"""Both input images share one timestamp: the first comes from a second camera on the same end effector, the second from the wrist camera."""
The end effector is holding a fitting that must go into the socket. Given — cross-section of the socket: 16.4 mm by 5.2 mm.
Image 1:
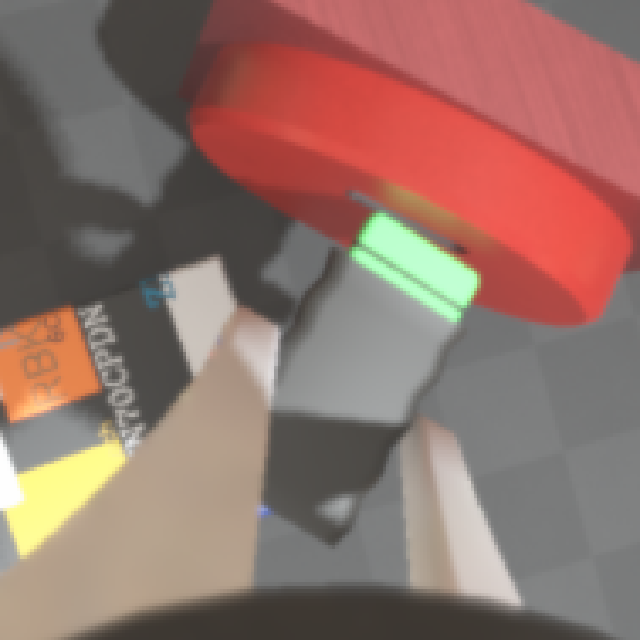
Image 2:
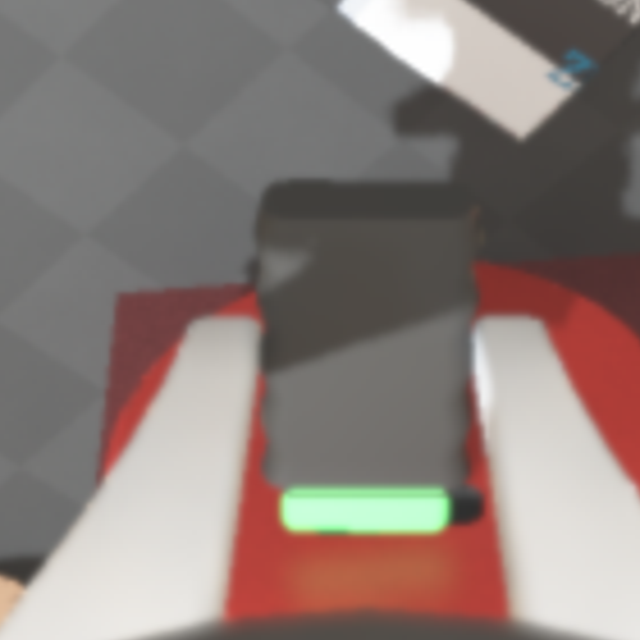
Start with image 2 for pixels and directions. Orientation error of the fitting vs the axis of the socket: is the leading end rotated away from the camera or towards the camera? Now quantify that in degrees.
towards, 1 deg

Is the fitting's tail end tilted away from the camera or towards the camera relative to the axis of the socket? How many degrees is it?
away, 1 deg
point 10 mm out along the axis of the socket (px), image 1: (370, 297)
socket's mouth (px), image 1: (406, 222)
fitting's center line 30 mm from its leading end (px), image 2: (367, 258)
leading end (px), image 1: (425, 245)
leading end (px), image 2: (365, 514)

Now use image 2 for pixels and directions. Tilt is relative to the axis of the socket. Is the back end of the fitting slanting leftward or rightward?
It slants rightward.

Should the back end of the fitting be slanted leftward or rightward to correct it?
It should be slanted leftward.
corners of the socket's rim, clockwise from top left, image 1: (342, 193), (350, 188), (472, 251), (460, 255)

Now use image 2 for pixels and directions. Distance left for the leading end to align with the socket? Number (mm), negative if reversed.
-3
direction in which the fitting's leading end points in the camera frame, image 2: [-0.01, 0.80, 0.61]
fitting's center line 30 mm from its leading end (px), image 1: (295, 464)
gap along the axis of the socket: 2 mm
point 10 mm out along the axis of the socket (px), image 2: (390, 432)
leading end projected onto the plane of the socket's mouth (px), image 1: (432, 232)
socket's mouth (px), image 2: (397, 509)
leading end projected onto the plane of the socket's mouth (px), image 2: (367, 528)

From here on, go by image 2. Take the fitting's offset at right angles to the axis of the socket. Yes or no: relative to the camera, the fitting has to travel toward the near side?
No

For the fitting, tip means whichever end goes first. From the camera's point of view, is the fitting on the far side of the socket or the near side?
The near side

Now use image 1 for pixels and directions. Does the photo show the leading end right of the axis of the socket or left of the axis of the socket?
right

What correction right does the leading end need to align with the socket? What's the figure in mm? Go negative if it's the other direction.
-3
